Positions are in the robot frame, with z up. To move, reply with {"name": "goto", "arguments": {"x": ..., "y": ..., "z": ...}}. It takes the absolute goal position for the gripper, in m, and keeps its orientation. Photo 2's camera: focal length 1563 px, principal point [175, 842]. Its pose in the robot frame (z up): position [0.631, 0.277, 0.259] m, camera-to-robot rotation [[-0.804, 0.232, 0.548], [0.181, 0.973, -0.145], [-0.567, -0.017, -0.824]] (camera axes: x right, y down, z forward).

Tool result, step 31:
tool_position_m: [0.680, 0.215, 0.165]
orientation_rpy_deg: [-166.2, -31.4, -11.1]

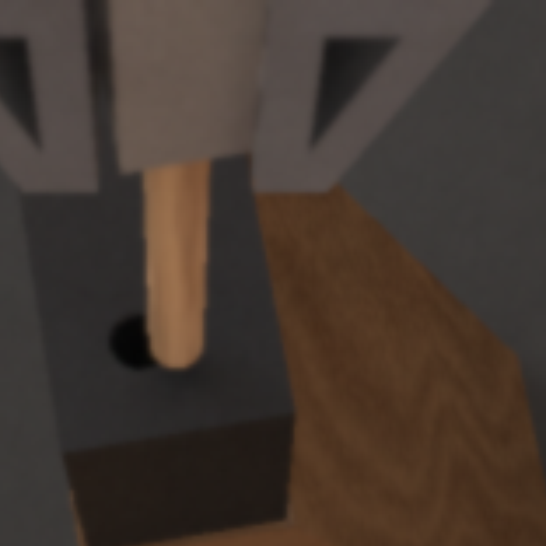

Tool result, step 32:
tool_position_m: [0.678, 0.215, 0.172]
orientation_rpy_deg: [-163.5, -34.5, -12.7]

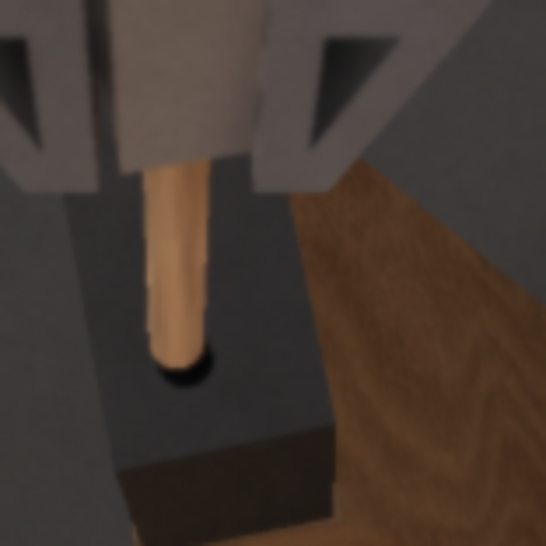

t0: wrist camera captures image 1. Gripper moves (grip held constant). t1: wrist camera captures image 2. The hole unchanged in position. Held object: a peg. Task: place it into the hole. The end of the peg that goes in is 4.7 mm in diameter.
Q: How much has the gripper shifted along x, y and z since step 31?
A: [-0.002, 0.000, 0.007]
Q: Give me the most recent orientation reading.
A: [-163.5, -34.5, -12.7]
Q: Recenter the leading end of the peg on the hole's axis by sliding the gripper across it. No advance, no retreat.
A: {"name": "goto", "arguments": {"x": 0.677, "y": 0.212, "z": 0.172}}
